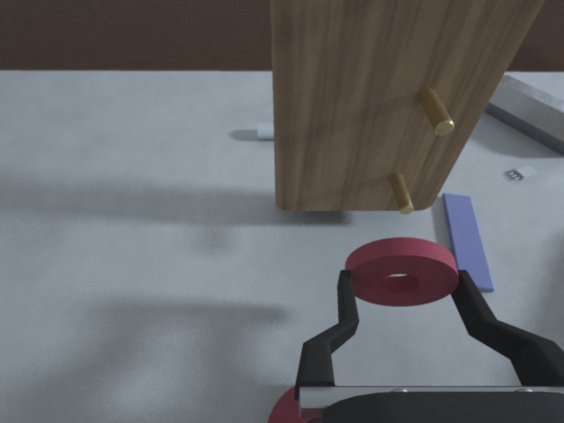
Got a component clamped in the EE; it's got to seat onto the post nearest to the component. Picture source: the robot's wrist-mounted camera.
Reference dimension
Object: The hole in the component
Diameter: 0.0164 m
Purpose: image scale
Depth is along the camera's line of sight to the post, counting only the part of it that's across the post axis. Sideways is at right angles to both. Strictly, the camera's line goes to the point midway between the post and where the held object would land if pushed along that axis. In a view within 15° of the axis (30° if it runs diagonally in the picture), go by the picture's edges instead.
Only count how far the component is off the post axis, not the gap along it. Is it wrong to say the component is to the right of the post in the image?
Yes
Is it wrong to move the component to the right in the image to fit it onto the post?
No
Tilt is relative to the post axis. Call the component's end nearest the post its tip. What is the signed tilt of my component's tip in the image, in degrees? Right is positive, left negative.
7°
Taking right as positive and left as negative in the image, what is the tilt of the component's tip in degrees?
7°
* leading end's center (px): (397, 266)
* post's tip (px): (406, 210)
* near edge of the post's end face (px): (406, 207)
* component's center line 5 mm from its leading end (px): (398, 277)
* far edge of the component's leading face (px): (405, 290)
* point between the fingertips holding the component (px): (400, 279)
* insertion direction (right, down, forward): [0.00, -0.76, 0.64]
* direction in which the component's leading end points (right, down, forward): [0.12, -0.76, 0.63]
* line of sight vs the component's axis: 60 degrees
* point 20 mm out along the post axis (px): (418, 245)
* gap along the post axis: 30 mm
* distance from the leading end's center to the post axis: 11 mm
